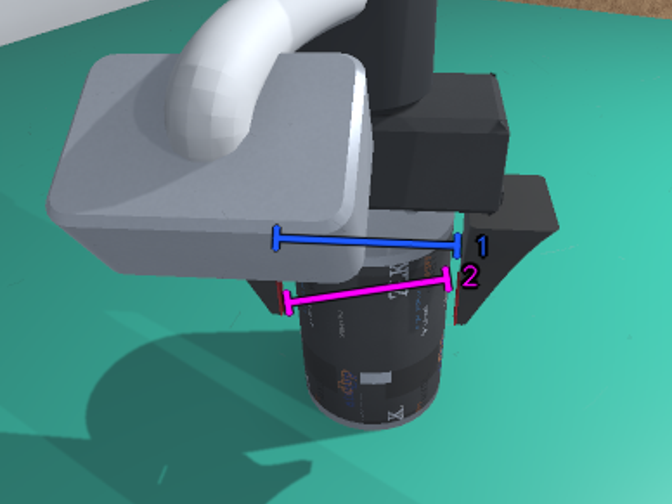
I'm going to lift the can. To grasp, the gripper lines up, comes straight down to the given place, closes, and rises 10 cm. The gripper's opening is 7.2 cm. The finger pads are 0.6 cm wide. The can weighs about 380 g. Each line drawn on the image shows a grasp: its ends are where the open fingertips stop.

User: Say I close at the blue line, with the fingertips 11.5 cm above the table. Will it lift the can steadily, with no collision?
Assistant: No
